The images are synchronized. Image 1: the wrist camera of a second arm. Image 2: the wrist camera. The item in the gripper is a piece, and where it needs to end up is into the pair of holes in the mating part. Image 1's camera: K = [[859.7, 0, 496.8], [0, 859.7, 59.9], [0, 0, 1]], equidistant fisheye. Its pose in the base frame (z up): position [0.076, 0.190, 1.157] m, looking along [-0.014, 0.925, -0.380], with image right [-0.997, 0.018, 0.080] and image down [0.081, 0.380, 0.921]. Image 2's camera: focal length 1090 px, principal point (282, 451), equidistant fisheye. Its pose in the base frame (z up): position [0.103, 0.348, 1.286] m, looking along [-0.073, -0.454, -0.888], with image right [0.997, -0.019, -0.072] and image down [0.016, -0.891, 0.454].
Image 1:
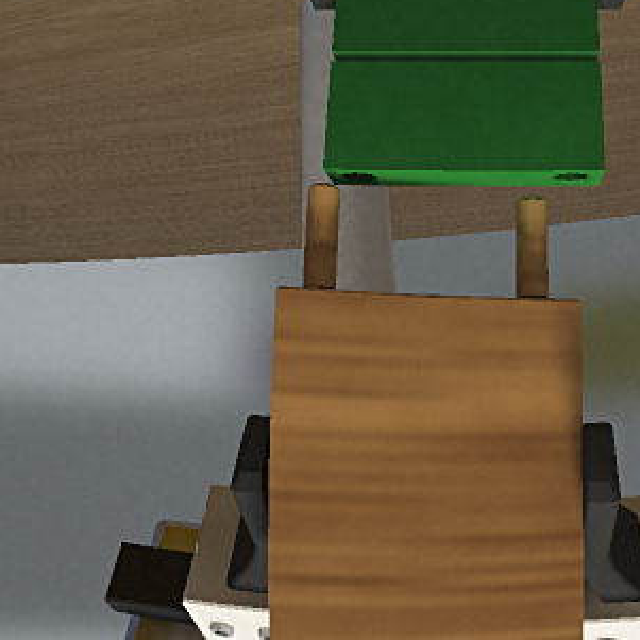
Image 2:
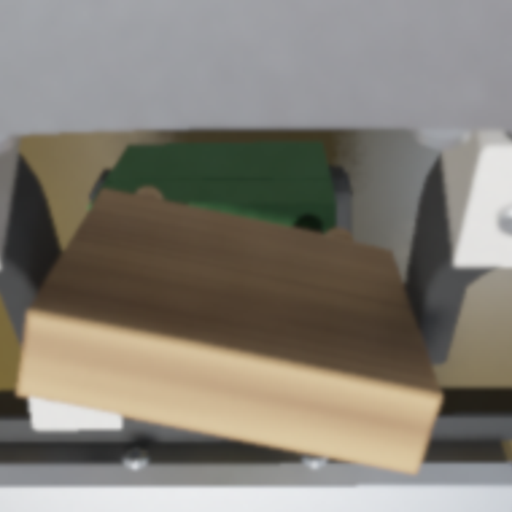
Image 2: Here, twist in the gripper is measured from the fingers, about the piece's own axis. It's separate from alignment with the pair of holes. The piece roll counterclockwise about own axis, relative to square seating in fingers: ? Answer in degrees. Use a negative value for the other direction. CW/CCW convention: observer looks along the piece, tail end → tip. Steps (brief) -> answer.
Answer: Across its tip, its midline runs from (134, 197) to (352, 243)
Square in the fingers, that would run from (132, 221) to (355, 219)
So it's rolled about 13° clockwise
Answer: -13

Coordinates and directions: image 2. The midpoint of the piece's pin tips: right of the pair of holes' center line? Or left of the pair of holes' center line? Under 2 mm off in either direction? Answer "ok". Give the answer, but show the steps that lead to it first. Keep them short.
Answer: Tip at (243, 220), pair of holes at (212, 230)
Gap along the axis ≈ 1.5 mm
Pushed straight in, it lands at (244, 217)
Its miss has a component of 29.9 px right
Scale that way ≈ 6.58 px/mm
Offset = 29.9 / 6.58 = 4.5 mm
Answer: right

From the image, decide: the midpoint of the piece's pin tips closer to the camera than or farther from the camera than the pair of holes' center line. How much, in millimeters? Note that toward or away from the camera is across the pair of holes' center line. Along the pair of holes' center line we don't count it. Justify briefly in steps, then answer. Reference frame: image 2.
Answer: Image 2: tip at (243, 220), pair of holes at (212, 230)
Image 1: tip at (429, 193), pair of holes at (464, 178)
Let g be the gap along the axis, d the offset away from image 2's camera, and s the offset to the right in image 2
s ≈ 4.5 mm
In image 2 it looks -2.5 mm out along the axis: 0.28 g + 0.96 d - 0.05 s = -2.5
In image 1 it looks 2.1 mm out along the axis: 0.97 g - 0.25 d - 0.03 s = 2.1
Solving: g = 1.6 mm, d = -2.8 mm
Answer: closer, 2.8 mm

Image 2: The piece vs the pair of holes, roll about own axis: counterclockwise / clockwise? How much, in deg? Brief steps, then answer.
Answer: Across its tip, its midline runs from (134, 197) to (352, 243)
Matched to the pair of holes, that would run from (132, 221) to (355, 219)
So it's rolled about 13° clockwise
Answer: clockwise, 13°
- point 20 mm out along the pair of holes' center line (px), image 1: (463, 324)
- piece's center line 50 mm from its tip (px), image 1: (425, 555)
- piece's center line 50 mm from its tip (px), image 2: (232, 341)
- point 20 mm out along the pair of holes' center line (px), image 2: (204, 270)
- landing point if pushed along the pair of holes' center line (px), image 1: (429, 182)
